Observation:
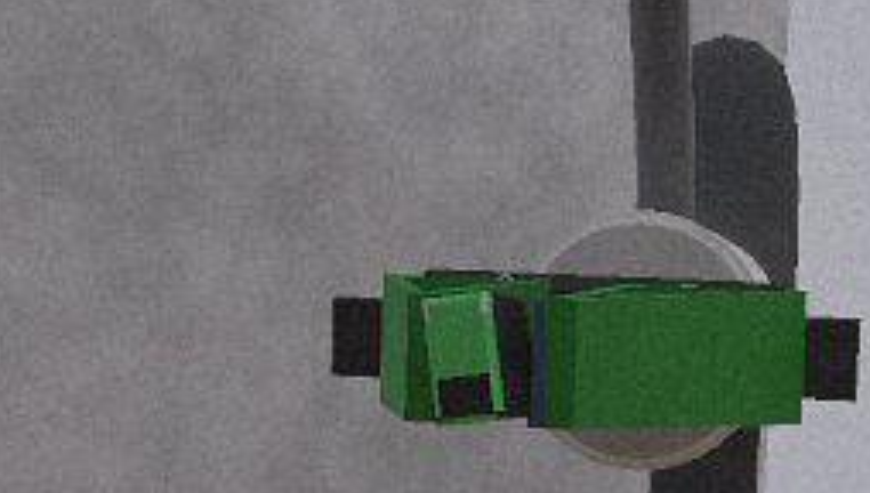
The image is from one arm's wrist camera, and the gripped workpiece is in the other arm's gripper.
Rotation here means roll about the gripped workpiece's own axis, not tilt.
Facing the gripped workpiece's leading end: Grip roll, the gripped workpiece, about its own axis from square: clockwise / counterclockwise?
Counterclockwise
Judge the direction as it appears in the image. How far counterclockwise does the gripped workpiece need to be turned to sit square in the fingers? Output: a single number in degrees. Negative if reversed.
-10
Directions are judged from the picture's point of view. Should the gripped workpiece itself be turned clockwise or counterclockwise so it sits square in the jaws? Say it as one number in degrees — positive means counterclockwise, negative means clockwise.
-10
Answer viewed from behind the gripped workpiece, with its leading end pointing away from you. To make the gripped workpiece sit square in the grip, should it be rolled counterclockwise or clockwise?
Counterclockwise
